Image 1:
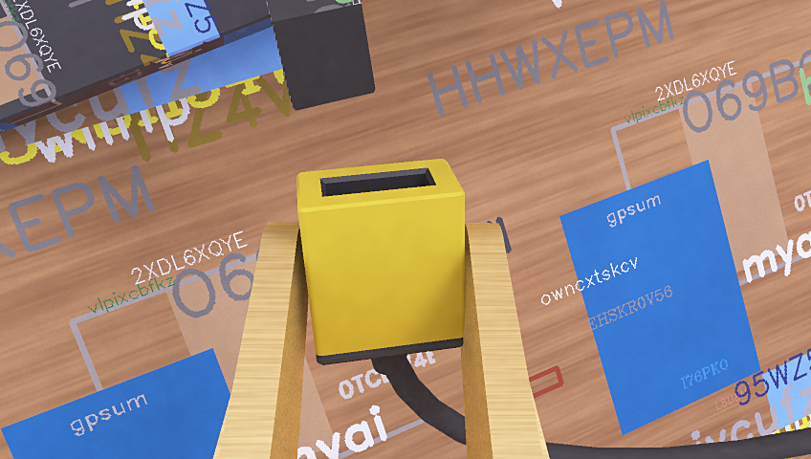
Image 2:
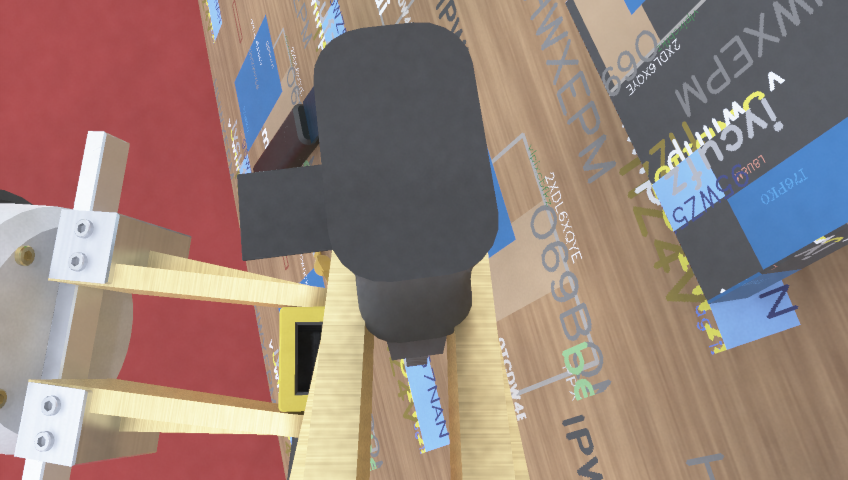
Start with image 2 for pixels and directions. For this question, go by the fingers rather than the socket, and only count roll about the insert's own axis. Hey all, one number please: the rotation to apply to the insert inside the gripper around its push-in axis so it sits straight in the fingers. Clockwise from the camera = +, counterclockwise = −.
7°
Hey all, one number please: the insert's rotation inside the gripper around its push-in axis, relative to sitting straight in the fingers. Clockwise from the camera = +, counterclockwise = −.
-7°
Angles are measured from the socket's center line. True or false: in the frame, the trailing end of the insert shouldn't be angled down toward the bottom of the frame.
False
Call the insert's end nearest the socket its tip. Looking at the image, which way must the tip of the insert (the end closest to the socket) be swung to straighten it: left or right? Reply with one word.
left
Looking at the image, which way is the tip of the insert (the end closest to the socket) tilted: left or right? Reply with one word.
right
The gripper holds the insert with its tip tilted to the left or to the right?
The tip is tilted to the right.
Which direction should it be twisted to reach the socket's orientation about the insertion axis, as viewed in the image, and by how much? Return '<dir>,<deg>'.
clockwise,6
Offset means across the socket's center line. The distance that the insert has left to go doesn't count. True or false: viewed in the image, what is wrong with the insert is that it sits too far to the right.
True
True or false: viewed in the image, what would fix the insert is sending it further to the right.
False
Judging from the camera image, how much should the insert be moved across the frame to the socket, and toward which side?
21.4 mm toward the left
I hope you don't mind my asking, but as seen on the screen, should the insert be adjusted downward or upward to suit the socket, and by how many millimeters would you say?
Downward, 4.8 mm
